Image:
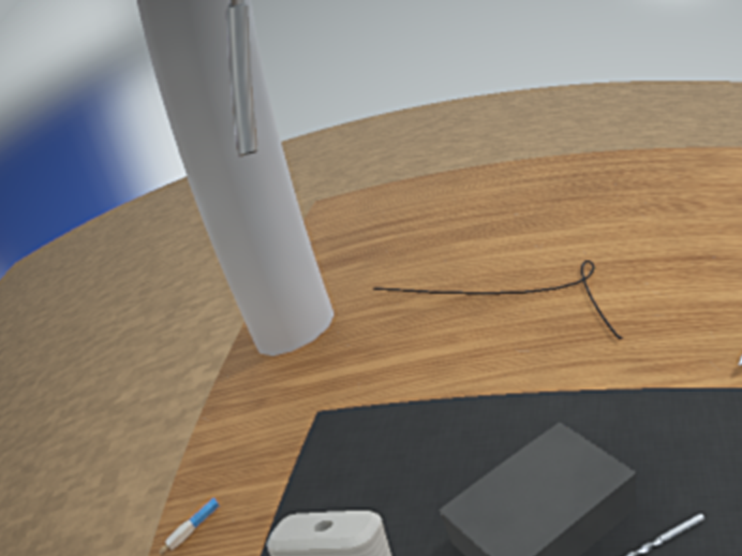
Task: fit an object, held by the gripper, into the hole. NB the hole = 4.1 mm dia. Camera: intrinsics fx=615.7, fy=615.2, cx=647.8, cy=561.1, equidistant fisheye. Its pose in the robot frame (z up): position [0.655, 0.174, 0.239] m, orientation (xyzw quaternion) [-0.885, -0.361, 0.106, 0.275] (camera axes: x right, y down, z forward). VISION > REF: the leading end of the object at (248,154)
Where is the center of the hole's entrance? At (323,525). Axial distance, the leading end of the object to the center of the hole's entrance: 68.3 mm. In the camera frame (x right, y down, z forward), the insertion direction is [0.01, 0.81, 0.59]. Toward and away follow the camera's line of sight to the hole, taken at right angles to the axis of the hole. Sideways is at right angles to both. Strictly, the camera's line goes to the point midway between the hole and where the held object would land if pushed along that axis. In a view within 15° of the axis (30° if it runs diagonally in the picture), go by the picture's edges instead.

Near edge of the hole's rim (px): (324,530)
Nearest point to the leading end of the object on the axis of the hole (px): (242,155)
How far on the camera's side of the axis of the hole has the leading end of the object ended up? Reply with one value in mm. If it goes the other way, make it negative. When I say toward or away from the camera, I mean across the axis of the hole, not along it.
-1
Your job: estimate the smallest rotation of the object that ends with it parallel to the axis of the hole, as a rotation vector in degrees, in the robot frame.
[-3, -7, 1]
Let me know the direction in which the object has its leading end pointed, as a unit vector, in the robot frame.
[0.12, -0.19, -0.97]
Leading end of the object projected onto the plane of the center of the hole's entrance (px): (326,522)
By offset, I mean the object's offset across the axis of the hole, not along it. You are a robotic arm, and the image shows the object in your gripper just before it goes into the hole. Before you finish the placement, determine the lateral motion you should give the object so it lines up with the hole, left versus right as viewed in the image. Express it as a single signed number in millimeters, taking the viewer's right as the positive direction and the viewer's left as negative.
-1 mm
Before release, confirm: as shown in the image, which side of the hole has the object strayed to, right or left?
Right
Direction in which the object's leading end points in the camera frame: [-0.06, 0.73, 0.68]
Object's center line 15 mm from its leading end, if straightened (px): (241,68)
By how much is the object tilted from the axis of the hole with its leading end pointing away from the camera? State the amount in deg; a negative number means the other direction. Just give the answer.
8
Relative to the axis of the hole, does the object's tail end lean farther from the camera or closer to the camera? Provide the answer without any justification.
Closer
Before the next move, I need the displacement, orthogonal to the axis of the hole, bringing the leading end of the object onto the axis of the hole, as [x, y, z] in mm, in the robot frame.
[0.7, -1.0, 0.4]
